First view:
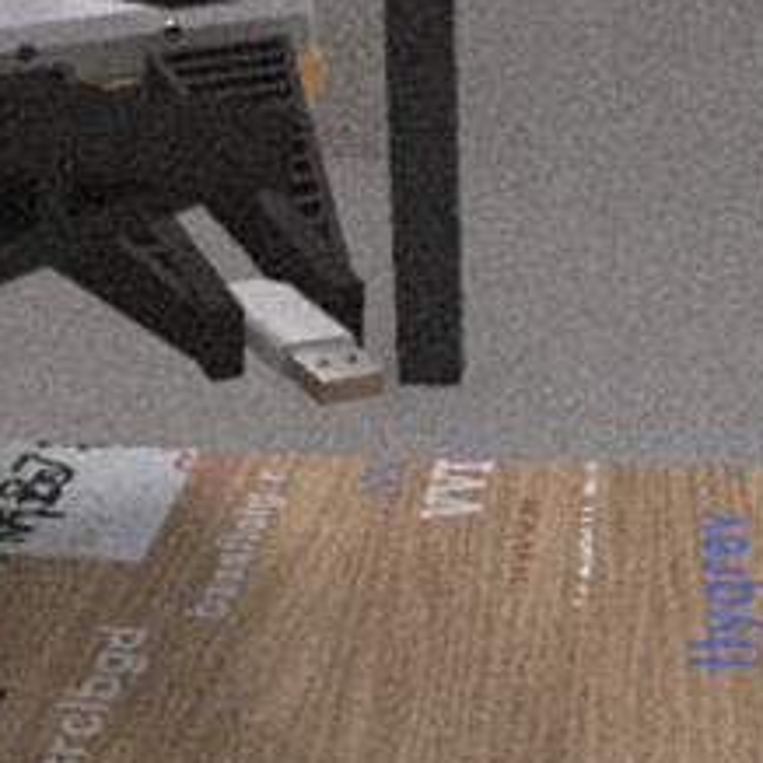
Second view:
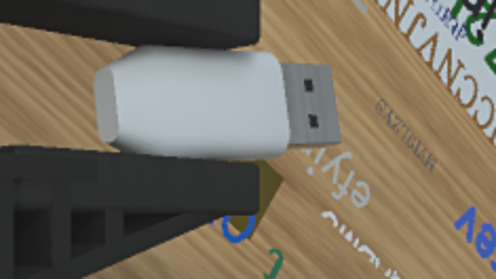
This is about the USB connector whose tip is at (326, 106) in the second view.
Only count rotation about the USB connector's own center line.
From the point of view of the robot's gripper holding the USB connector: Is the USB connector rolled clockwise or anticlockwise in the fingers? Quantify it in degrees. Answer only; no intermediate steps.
anticlockwise, 6 deg
